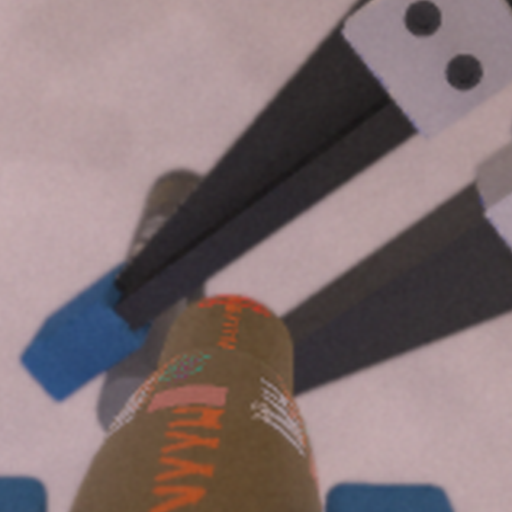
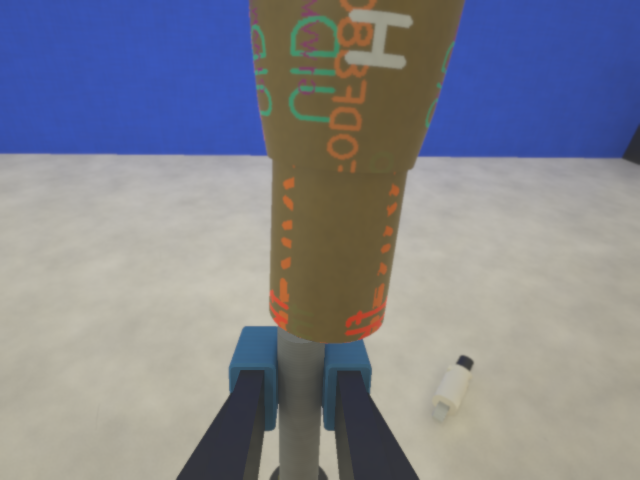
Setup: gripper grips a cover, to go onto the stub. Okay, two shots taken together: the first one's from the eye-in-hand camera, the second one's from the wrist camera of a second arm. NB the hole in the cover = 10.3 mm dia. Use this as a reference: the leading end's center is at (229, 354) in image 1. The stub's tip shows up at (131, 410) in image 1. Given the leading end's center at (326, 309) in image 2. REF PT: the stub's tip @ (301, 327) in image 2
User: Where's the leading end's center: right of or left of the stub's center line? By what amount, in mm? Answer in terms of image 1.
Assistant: 10.7 mm right

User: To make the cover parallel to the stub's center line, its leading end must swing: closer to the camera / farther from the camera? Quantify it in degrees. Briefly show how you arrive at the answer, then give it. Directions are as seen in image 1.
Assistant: If it were straight, the cover would be seen about 21° from end-on
It's seen about 21° from end-on
Its tail end leans 21 - 21 = 0°
Answer: 0°

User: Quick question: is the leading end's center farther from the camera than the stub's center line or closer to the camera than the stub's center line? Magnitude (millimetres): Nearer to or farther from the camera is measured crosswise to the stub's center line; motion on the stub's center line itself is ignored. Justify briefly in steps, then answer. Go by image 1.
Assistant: Image 1: leading end at (229, 354), stub at (131, 410)
Image 2: leading end at (326, 309), stub at (301, 327)
Let g be the gap along the axis, d the offset away from image 1's camera, and s the offset to the right in image 1
s ≈ 10.7 mm
In image 1 it looks -8.6 mm out along the axis: 0.42 g + 0.91 d - 0.08 s = -8.6
In image 2 it looks 2.3 mm out along the axis: 0.81 g + 0.44 d - 0.4 s = 2.3
Solving: g = 17.0 mm, d = -16.4 mm
Answer: 16.4 mm closer

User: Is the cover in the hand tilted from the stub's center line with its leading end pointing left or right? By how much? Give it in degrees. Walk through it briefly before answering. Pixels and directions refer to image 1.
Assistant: Leading end at (229, 354)
30 mm back along its center line: (207, 473)
If it were straight, that would be at (223, 476)
The difference has a component of 16.4 px left
At about 11.33 px/mm, that's 16.4 / 11.33 = 1.4 mm
Its tail end leans asin(1.4 / 30) = 3° that way, so its leading end points right
Answer: 3° right

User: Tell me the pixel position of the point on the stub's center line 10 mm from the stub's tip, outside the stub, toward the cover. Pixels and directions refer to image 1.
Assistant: (123, 444)

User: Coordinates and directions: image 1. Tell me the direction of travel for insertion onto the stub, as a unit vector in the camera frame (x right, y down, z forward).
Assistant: [0.02, -0.23, 0.97]

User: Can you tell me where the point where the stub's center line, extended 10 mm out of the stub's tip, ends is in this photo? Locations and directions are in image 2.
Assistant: (302, 283)

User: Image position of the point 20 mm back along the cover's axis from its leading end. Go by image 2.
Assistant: (341, 149)

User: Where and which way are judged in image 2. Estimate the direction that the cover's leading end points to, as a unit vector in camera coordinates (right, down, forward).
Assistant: [-0.07, 0.93, 0.37]

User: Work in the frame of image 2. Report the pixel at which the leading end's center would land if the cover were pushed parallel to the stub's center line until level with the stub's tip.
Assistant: (321, 407)

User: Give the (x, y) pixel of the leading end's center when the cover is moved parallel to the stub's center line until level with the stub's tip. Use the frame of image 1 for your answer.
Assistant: (231, 306)
